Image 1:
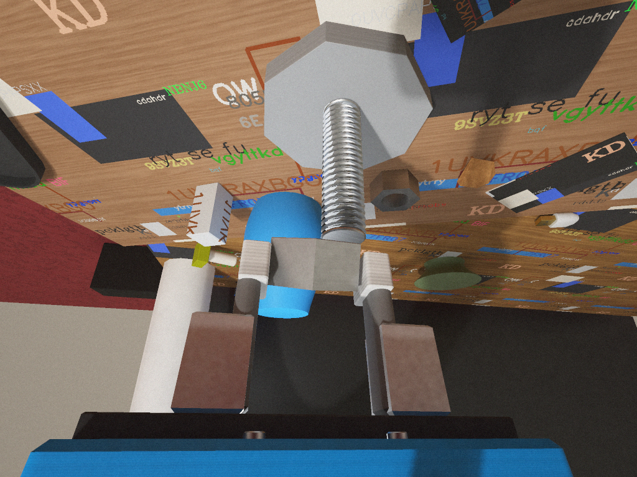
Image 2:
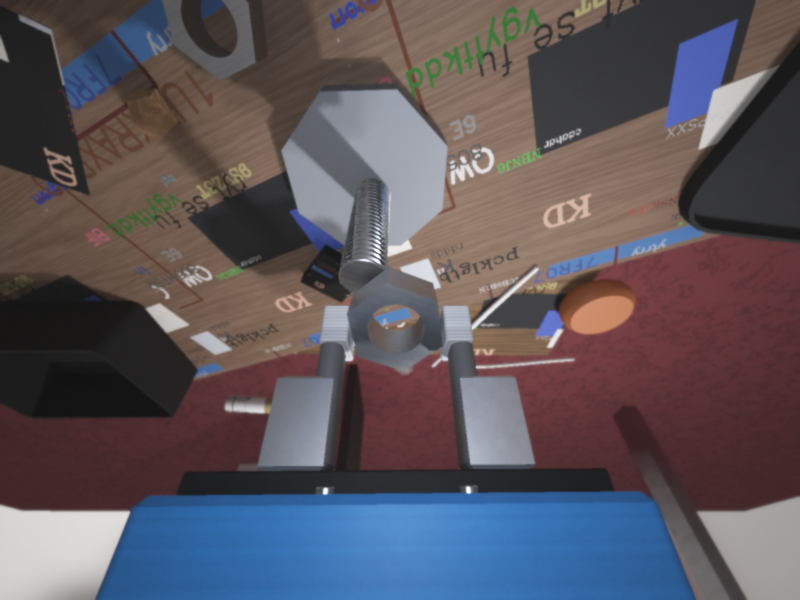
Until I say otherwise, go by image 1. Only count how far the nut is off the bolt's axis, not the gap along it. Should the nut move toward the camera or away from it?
away
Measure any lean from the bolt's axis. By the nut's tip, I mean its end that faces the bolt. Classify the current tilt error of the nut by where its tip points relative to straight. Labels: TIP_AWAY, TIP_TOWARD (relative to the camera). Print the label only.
TIP_TOWARD
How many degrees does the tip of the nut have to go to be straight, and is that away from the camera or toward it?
19.4°, away from the camera
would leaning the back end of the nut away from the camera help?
no
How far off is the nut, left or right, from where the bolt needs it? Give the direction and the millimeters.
11.1 mm left
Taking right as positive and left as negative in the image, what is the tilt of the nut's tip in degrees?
3.7°
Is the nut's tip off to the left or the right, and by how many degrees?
The right, 3.7°
